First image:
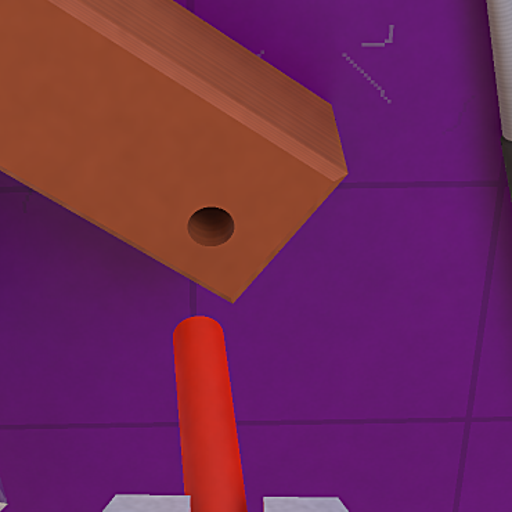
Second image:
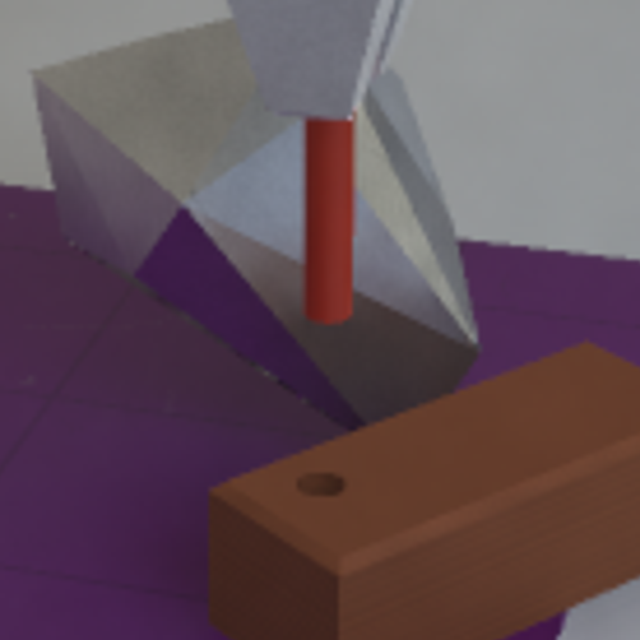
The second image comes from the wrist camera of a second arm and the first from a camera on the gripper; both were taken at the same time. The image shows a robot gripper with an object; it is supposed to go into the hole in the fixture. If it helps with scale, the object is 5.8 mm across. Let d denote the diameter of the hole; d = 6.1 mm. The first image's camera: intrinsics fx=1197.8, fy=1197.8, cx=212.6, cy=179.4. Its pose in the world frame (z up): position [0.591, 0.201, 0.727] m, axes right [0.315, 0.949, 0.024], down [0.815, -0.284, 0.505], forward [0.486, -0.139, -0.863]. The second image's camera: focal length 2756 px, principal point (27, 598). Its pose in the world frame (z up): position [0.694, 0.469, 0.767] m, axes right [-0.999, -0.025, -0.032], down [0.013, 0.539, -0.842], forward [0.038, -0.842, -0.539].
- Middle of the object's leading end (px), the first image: (198, 336)
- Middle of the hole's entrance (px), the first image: (210, 226)
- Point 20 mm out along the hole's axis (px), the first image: (214, 320)
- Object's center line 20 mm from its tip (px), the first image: (211, 461)
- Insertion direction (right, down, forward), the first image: [-0.02, -0.50, 0.86]
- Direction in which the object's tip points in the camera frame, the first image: [-0.08, -0.51, 0.86]
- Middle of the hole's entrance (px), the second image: (321, 484)
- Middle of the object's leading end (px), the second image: (327, 311)
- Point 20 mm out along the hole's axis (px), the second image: (325, 338)
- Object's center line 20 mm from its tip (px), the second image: (329, 157)
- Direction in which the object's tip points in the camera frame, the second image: [0.05, 0.81, 0.58]
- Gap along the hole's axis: 0.0225 m
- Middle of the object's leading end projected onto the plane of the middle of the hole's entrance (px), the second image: (322, 476)
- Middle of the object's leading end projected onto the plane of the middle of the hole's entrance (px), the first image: (195, 229)

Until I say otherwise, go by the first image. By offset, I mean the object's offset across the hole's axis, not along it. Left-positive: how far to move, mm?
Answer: -2.0 mm

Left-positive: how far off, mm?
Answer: 2.0 mm

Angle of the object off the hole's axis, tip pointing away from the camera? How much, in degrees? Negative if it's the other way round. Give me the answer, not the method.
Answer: 0

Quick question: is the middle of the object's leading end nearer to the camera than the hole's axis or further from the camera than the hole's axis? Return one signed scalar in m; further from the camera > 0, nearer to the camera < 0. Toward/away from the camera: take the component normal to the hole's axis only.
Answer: 0.0003

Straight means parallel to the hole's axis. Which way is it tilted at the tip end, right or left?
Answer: left

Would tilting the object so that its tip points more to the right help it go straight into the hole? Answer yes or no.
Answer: yes
